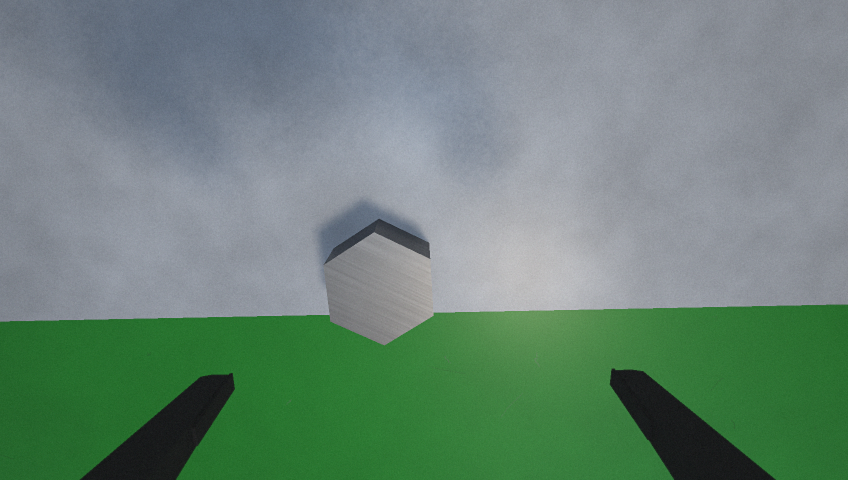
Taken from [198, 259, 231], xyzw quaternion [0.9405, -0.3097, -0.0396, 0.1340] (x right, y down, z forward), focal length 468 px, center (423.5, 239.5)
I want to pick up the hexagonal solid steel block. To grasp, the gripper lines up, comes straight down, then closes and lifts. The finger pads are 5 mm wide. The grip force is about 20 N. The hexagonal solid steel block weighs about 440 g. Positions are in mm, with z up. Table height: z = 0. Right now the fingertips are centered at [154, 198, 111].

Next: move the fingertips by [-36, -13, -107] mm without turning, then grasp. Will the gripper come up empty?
Yes

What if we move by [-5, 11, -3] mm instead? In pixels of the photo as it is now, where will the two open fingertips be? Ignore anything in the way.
[200, 357] and [573, 353]

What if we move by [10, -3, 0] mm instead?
[268, 370] and [647, 365]

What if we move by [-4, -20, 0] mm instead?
[268, 435] and [630, 430]

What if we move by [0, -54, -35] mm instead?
[364, 429] and [645, 425]

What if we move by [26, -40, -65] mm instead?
[398, 329] and [649, 326]

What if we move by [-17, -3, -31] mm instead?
[236, 363] and [539, 359]

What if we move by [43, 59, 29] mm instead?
[129, 128] and [710, 123]

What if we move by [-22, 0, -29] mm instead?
[219, 367] and [524, 363]
